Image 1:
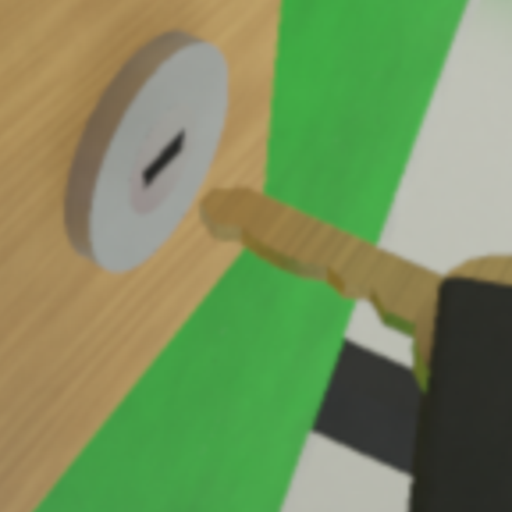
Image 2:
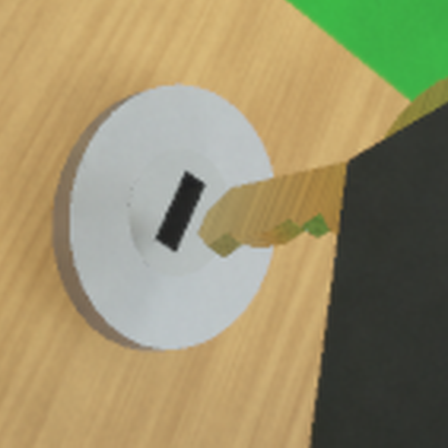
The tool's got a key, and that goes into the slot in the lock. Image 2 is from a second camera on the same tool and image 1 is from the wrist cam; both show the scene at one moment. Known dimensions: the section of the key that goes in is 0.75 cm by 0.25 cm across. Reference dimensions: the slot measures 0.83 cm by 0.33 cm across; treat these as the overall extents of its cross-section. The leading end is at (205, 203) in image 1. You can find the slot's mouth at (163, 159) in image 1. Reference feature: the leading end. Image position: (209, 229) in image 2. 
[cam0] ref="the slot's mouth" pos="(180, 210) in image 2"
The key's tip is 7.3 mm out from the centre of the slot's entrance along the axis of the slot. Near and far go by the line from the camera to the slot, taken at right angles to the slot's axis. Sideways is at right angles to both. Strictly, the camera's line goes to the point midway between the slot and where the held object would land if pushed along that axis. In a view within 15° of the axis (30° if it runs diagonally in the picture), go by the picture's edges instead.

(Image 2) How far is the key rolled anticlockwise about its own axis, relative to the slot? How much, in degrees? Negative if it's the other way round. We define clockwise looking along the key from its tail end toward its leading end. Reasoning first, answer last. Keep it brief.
Across its leading end, its midline runs from (205, 239) to (214, 219)
Matched to the slot, that would run from (205, 239) to (214, 219)
So it's rolled about 0°
Answer: 0
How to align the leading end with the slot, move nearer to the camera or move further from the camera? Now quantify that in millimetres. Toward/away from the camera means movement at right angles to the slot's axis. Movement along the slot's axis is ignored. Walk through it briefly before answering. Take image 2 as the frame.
Image 2: leading end at (209, 229), slot at (180, 210)
Image 1: leading end at (205, 203), slot at (163, 159)
Let g be the gap along the axis, d the offset away from image 2's camera, and s the offset downward in image 2
s ≈ 2.5 mm
In image 2 it looks 2.8 mm out along the axis: 0.57 g + 0.82 d - 0.01 s = 2.8
In image 1 it looks 6.0 mm out along the axis: 0.92 g + 0.39 d - 0.02 s = 6.0
Solving: g = 7.3 mm, d = -1.6 mm
Answer: 1.6 mm further
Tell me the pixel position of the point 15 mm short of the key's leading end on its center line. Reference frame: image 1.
(328, 262)
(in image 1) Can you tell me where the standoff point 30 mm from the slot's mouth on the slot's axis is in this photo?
(407, 272)
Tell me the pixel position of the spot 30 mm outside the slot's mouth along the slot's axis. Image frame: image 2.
(356, 173)
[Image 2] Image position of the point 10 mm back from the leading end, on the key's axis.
(267, 217)
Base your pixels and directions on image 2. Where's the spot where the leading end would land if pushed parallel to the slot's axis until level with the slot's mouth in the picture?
(170, 236)
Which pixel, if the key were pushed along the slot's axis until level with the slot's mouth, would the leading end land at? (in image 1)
(148, 175)
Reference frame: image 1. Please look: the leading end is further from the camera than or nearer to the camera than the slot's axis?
nearer
